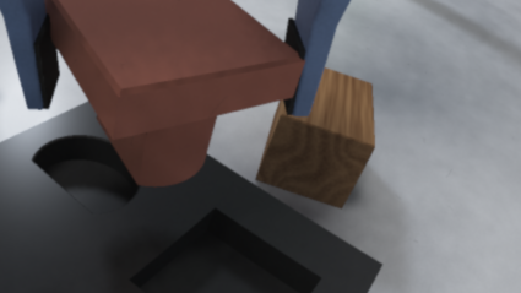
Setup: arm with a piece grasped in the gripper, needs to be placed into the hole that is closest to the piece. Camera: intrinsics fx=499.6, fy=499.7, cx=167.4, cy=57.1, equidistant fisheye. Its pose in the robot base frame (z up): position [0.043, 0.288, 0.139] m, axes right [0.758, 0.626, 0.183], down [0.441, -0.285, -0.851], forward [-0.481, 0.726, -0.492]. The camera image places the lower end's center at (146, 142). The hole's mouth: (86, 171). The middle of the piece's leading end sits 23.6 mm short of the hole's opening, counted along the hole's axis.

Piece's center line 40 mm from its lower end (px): (168, 24)

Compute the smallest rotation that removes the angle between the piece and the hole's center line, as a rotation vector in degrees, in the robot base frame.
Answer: [-2, 0, 0]

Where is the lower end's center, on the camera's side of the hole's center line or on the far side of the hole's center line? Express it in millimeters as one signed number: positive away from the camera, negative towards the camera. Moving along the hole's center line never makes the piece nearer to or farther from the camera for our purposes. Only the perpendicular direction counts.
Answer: -7.8

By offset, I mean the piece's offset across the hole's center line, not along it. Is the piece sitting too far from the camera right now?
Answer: No

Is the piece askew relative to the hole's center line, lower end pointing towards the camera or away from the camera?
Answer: Away

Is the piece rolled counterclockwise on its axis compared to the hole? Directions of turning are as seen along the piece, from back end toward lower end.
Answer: No

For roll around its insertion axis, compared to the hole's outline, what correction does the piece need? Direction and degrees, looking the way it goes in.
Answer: Counterclockwise 21°

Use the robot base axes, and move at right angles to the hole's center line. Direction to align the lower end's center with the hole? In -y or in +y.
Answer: -y
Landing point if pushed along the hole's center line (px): (135, 196)
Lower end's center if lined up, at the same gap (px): (92, 117)

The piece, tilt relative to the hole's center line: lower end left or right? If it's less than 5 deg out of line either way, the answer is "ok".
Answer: ok

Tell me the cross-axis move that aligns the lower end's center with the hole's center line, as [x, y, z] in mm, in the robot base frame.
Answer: [-18.7, -4.7, 0.0]

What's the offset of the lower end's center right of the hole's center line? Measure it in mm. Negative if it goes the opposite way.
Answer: +17.6
